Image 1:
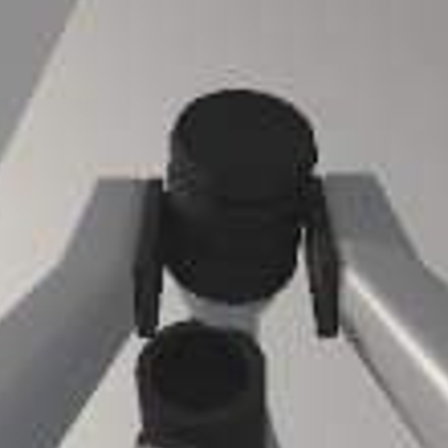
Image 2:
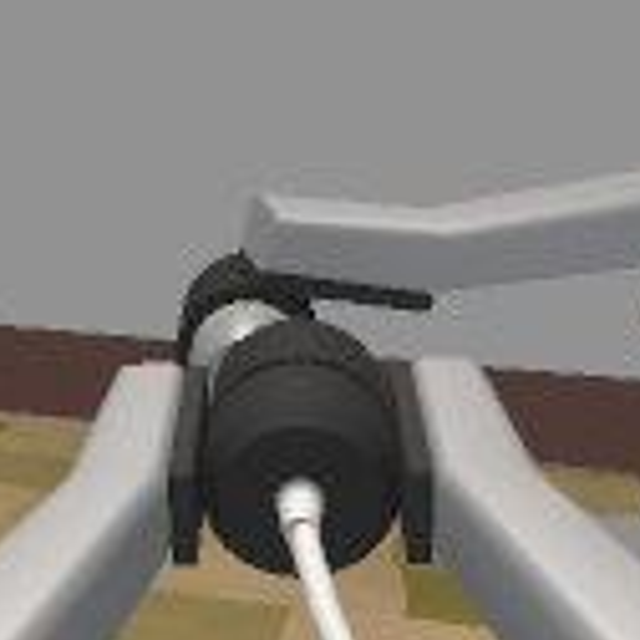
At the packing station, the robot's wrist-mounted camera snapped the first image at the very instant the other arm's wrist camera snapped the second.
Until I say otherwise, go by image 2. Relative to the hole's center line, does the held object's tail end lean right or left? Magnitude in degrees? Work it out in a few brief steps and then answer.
Leading end at (247, 381)
30 mm back along its center line: (248, 316)
If it were straight, that would be at (253, 297)
The difference has a component of 4.9 px left
At about 6.92 px/mm, that's 4.9 / 6.92 = 0.7 mm
Its tail end leans asin(0.7 / 30) = 1° that way, so its leading end points right
Answer: 1° left
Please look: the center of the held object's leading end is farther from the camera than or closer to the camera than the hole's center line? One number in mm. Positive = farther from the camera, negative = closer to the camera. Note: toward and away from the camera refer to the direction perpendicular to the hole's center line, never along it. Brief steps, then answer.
Image 2: leading end at (247, 381), hole at (298, 398)
Image 1: leading end at (223, 299), hole at (200, 369)
Let g be the gap along the axis, d the offset away from image 2's camera, and s the offset to the right in image 2
s ≈ -6.0 mm
In image 2 it looks 2.2 mm out along the axis: 0.41 g - 0.91 d - 0.04 s = 2.2
In image 1 it looks 9.8 mm out along the axis: 0.6 g - 0.24 d - 0.76 s = 9.8
Solving: g = 9.6 mm, d = 2.2 mm
Answer: +2.2
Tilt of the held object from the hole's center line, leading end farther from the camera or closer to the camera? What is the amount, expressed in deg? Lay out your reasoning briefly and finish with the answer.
Leading end at (247, 381)
30 mm back along its center line: (248, 316)
If it were straight, that would be at (253, 297)
The difference has a component of 19.2 px farther from the camera
At about 6.48 px/mm, that's 19.2 / 6.48 = 3.0 mm
Its tail end leans asin(3.0 / 30) = 6° that way, so its leading end points closer to the camera
Answer: 6° closer
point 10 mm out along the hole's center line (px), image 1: (198, 326)
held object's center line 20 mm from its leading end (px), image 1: (236, 202)
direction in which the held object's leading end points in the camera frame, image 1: [-0.04, 0.74, 0.67]
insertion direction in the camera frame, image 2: [-0.05, 0.36, -0.93]
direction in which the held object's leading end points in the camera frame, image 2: [-0.02, 0.27, -0.96]
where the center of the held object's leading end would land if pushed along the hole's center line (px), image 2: (245, 414)
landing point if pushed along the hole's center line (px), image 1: (225, 341)
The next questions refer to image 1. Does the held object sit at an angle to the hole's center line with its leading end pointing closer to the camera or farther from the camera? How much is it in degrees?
0°
